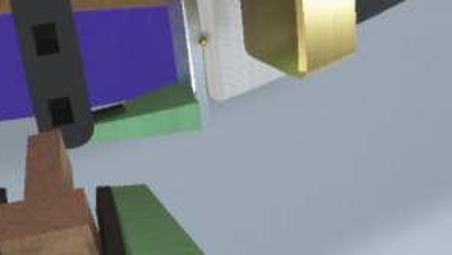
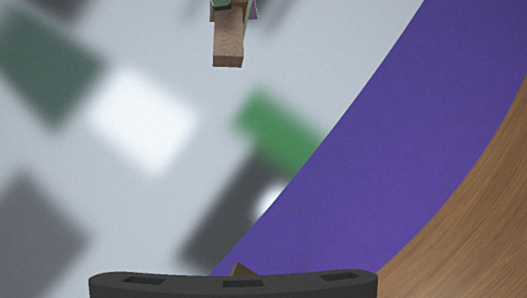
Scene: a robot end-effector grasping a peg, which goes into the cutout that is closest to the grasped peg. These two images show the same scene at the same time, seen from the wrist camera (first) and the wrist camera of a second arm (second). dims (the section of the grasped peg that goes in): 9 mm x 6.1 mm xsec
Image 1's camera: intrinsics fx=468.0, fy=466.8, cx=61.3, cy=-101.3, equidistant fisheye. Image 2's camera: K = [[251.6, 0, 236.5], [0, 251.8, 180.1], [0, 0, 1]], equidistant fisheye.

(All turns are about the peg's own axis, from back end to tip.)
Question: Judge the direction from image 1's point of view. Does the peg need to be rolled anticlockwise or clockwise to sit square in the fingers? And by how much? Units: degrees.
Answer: Clockwise, 14.7°
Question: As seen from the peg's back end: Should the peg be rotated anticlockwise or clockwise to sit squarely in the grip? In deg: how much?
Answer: Clockwise, 14.7°
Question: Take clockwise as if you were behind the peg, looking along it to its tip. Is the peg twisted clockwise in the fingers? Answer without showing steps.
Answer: No
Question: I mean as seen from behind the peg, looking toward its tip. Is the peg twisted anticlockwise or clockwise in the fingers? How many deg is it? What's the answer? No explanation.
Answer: Anticlockwise, 14.7°
